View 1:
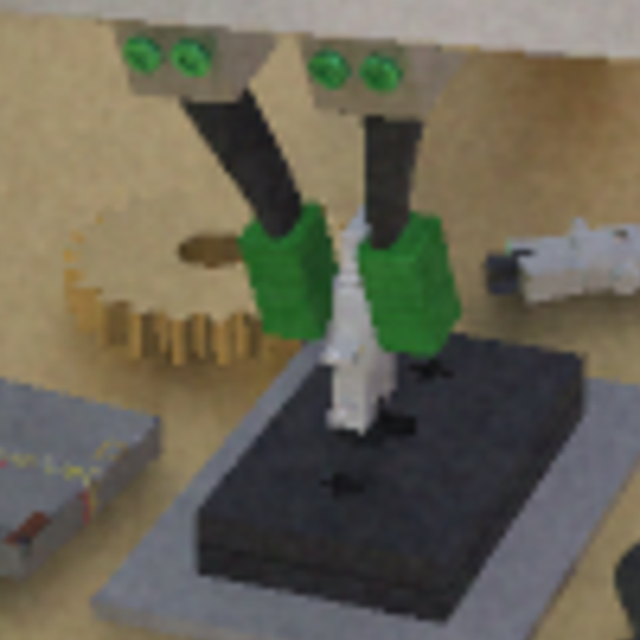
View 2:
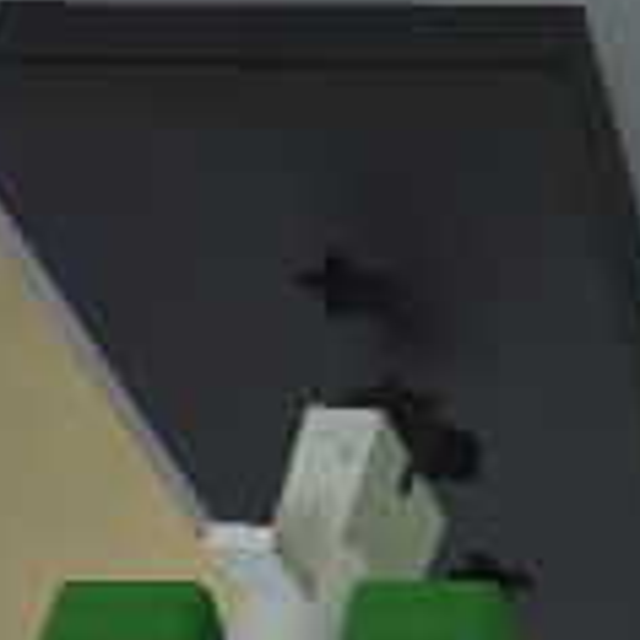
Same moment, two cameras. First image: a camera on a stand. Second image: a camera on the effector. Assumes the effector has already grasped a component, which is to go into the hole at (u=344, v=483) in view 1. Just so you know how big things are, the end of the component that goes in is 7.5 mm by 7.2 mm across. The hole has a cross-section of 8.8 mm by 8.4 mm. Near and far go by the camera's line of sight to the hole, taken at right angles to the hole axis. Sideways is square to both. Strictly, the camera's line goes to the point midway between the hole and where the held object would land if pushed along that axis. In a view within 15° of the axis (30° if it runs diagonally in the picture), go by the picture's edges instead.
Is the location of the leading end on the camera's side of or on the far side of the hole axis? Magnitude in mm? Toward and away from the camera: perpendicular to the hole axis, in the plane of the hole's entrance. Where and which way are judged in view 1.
far side, 9.6 mm
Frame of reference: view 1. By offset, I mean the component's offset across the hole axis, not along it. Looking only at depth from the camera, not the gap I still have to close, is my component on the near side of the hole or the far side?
It's on the far side.
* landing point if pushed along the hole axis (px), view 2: (408, 376)
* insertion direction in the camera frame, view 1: [0.01, 0.84, 0.54]
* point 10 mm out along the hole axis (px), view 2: (317, 401)
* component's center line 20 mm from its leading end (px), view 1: (365, 328)
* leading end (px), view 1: (360, 438)
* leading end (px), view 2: (401, 402)
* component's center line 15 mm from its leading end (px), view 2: (344, 568)
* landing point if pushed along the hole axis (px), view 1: (360, 452)
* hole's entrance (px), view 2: (350, 289)
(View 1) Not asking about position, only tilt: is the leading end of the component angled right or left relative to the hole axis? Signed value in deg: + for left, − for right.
+3
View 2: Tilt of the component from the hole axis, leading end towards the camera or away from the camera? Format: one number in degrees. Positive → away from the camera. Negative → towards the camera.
-2
